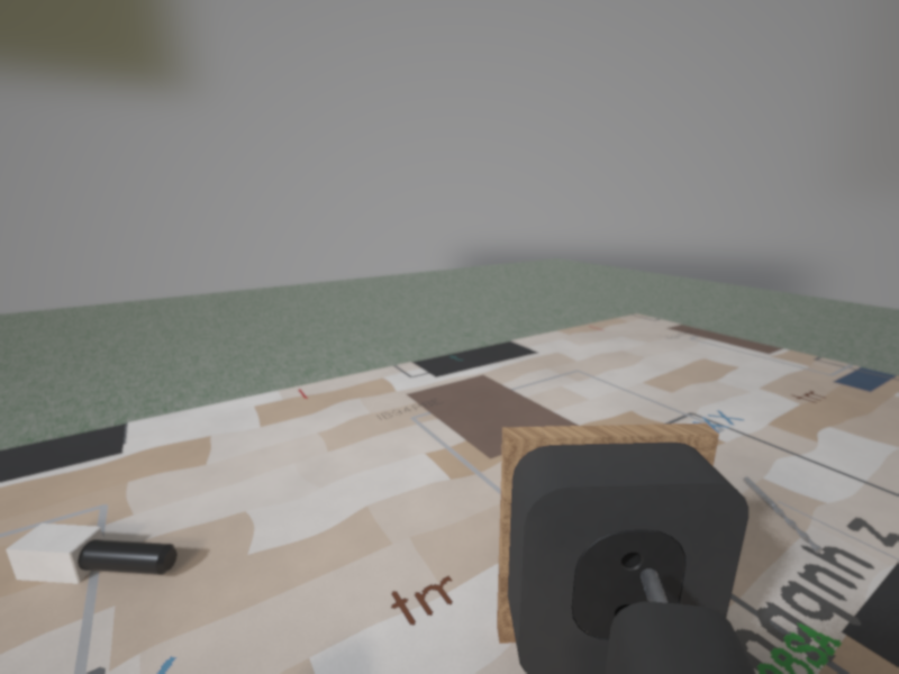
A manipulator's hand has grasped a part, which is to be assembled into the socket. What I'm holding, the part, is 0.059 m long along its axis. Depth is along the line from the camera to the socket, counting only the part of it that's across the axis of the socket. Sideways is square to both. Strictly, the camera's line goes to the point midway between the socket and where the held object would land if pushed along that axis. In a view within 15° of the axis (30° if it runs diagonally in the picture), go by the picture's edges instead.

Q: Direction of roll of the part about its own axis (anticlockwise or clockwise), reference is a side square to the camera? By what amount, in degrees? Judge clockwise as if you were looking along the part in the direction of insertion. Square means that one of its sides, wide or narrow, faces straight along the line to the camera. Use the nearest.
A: clockwise, 20°

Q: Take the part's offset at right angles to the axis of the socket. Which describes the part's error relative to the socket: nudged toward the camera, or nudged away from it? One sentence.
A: It's nudged toward the camera.

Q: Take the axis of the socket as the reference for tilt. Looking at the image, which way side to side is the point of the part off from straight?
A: Right
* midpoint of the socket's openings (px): [628, 587]
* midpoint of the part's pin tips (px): [644, 602]
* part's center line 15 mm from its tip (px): [660, 655]
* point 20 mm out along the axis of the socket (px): [660, 653]
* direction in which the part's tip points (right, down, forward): [0.13, -0.29, 0.95]

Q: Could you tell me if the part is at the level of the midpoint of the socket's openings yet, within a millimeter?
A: no
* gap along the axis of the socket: 9.6 mm
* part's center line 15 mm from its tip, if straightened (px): [671, 656]
